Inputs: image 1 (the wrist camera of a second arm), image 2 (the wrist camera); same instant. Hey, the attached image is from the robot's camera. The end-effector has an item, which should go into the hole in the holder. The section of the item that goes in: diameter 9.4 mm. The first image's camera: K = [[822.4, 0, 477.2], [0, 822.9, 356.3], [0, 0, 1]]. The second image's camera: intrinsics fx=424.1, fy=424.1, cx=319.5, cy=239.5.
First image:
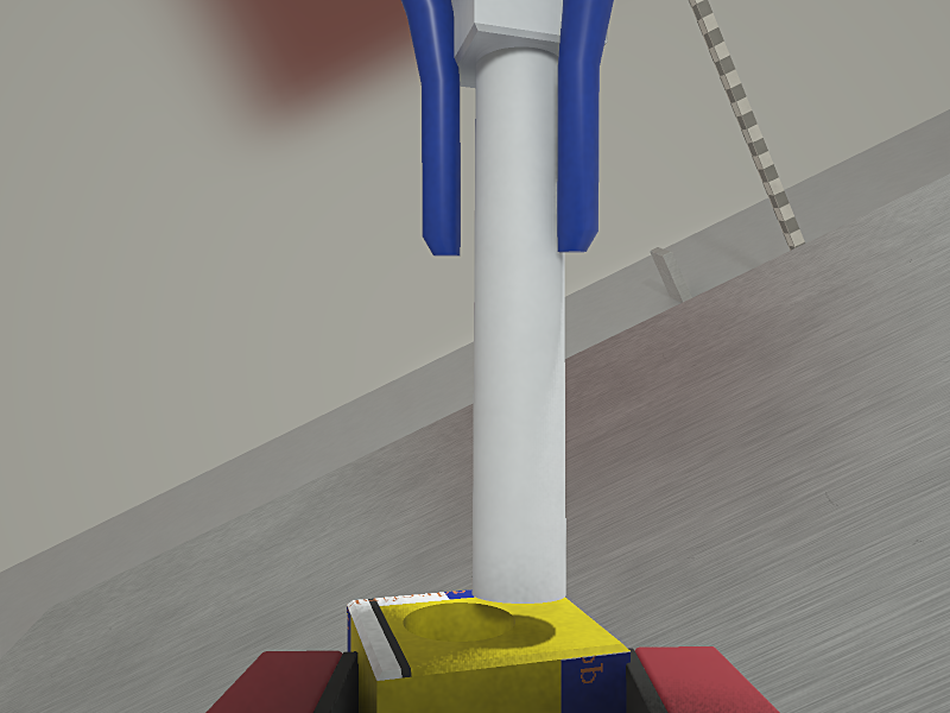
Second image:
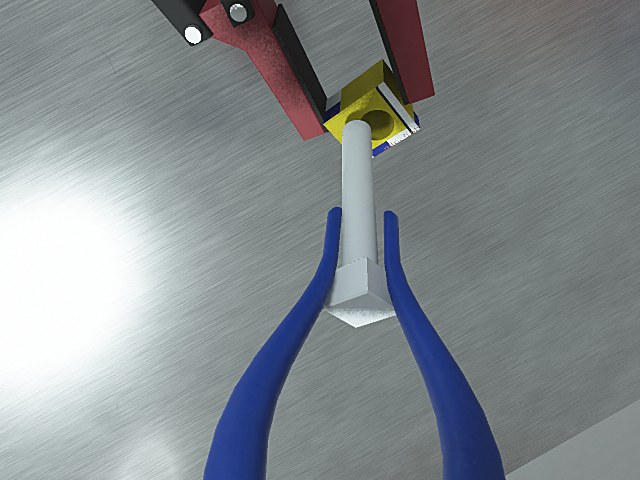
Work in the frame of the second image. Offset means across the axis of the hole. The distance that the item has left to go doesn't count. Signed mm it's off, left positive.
6.5 mm
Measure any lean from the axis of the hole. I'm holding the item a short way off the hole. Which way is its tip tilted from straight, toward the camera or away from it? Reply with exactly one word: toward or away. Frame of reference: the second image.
toward
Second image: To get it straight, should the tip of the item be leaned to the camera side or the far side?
Lean it 6.5° to the far side.
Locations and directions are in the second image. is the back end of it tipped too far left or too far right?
right
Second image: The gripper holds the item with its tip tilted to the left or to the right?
The tip is tilted to the left.
